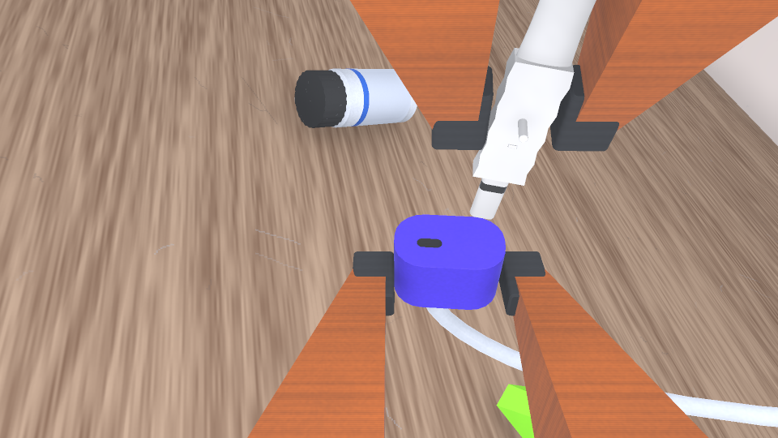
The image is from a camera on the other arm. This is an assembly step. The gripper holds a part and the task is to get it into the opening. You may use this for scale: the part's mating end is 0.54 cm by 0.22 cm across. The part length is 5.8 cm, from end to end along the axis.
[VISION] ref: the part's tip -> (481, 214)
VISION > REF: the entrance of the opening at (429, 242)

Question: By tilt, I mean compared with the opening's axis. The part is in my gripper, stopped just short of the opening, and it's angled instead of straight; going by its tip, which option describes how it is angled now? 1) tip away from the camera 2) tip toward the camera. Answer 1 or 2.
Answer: 1
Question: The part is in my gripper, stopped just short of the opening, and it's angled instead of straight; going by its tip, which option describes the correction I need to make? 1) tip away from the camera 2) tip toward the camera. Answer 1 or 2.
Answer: 2
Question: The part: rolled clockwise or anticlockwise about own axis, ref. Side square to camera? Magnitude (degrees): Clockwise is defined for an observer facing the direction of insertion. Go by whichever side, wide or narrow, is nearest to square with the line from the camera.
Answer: anticlockwise, 15°
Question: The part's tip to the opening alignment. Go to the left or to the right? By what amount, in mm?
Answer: left, 10.9 mm
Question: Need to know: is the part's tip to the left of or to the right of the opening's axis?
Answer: right
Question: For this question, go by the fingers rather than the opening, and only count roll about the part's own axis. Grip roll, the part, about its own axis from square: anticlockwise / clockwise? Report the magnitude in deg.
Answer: clockwise, 3°
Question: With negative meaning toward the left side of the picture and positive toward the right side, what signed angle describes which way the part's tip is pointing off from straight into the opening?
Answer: -8°
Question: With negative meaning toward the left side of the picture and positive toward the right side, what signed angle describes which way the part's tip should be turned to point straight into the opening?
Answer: +8°
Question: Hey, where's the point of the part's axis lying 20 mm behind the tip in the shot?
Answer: (509, 146)
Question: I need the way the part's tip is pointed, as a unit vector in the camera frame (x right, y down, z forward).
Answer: [-0.12, 0.64, 0.76]
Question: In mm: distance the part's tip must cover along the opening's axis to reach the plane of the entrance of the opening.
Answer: 11.2 mm
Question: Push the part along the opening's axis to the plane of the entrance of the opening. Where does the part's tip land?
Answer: (475, 248)
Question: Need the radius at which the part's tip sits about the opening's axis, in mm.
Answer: 10.9 mm
